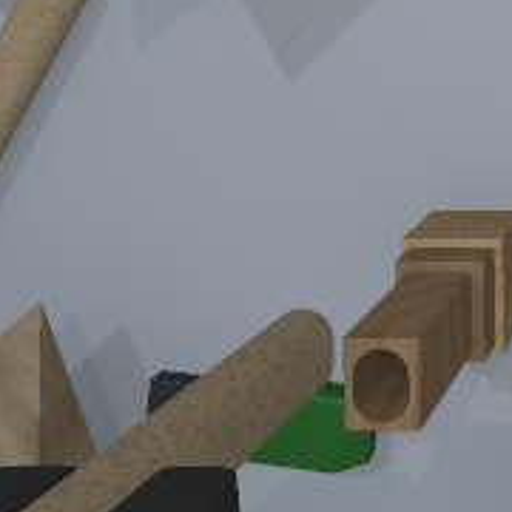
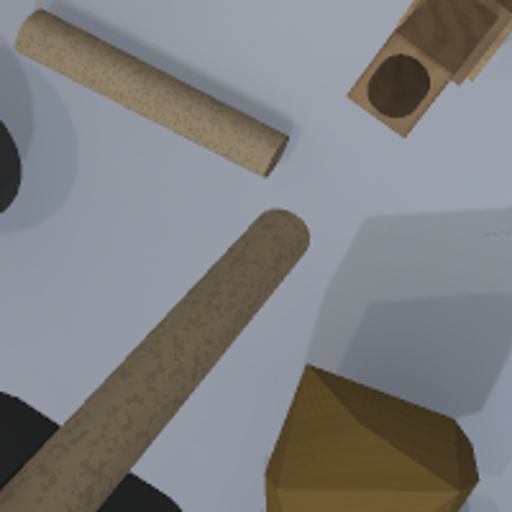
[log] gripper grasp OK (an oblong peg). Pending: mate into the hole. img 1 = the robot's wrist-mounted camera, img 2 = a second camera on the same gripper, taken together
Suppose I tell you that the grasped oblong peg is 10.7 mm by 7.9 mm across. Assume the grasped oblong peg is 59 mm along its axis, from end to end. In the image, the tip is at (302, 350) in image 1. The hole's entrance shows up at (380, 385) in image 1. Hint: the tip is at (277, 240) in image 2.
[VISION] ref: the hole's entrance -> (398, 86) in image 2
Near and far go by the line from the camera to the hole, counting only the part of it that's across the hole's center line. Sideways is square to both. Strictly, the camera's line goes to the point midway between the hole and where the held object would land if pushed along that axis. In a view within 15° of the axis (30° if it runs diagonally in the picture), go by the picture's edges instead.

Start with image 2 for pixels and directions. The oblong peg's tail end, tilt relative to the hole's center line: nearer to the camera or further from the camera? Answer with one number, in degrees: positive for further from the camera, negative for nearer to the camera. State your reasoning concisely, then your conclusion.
If it were straight, the oblong peg would be seen about 39° from end-on
It's seen about 42° from end-on
Its tail end leans 42 - 39 = 3° further from the camera, so its tip points nearer to the camera
=> +3

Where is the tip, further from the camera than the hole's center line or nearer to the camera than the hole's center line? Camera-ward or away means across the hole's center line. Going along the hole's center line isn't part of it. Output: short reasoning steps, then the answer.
Image 2: tip at (277, 240), hole at (398, 86)
Image 1: tip at (302, 350), hole at (380, 385)
Let g be the gap along the axis, d the offset away from image 2's camera, and s the offset to the right in image 2
s ≈ 1.8 mm
In image 2 it looks 26.0 mm out along the axis: 0.49 g + 0.87 d - 0.01 s = 26.0
In image 1 it looks 2.2 mm out along the axis: 0.5 g - 0.71 d + 0.49 s = 2.2
Solving: g = 25.1 mm, d = 15.8 mm
=> Further

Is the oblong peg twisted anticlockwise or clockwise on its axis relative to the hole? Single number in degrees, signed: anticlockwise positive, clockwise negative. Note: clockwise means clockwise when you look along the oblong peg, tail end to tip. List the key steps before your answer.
Across its tip, its midline runs from (253, 223) to (301, 257)
Matched to the hole, that would run from (253, 224) to (301, 257)
So it's rolled about 0°
=> 0
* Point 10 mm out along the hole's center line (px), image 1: (355, 417)
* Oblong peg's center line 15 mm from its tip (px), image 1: (246, 399)
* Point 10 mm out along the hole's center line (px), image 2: (375, 111)
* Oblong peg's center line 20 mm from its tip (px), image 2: (196, 334)
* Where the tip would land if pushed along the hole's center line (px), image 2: (348, 159)
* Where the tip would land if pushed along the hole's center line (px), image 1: (374, 281)
